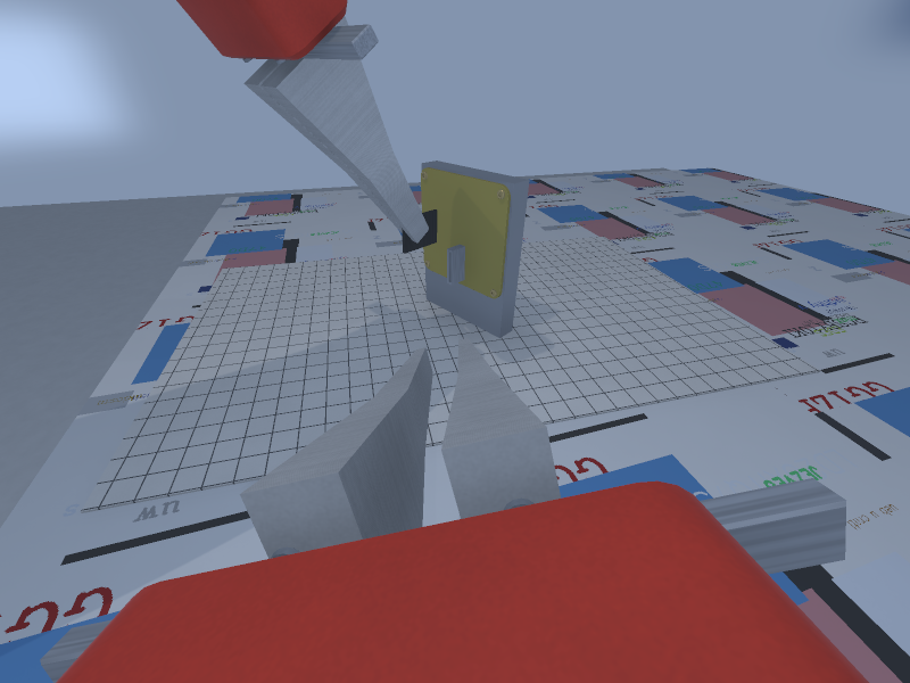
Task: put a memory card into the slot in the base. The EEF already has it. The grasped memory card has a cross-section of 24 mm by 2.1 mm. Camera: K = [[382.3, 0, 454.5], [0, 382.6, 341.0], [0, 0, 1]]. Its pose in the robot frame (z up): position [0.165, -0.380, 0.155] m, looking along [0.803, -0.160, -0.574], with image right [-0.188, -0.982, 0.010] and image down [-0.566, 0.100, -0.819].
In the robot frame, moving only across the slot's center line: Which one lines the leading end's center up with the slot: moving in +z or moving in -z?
-z

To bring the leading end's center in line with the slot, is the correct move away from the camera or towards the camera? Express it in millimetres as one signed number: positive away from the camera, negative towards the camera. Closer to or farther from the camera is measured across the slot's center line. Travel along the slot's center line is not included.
4.0

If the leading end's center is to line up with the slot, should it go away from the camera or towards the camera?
Away

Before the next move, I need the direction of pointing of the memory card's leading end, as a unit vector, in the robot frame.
[0.59, -0.80, -0.01]

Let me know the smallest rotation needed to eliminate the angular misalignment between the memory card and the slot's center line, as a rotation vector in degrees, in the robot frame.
[-1, 0, -2]

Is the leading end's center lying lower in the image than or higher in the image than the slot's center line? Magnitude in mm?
Higher, 31.4 mm

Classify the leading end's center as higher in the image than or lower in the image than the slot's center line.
Higher

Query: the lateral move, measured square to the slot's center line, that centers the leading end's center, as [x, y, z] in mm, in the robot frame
[-9.3, -6.3, -29.6]

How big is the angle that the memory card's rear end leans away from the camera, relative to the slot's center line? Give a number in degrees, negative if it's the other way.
-2

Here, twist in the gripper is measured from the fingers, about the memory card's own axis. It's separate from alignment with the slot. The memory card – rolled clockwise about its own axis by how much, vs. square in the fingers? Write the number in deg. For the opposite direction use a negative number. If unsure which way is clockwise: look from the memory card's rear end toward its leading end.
0

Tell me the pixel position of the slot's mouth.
(449, 267)

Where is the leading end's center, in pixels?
(436, 226)

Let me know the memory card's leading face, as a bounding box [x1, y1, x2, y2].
[435, 209, 437, 242]

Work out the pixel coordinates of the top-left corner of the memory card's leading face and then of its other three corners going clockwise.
(435, 209), (437, 209), (437, 242), (435, 241)

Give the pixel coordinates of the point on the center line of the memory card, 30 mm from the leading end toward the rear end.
(405, 235)

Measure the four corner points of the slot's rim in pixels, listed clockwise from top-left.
(448, 251), (450, 252), (450, 282), (448, 281)

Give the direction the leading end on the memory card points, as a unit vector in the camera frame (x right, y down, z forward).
[0.68, -0.41, 0.61]

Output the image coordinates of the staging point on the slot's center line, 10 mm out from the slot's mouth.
(439, 271)

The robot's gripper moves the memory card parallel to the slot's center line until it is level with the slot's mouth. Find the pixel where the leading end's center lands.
(438, 225)
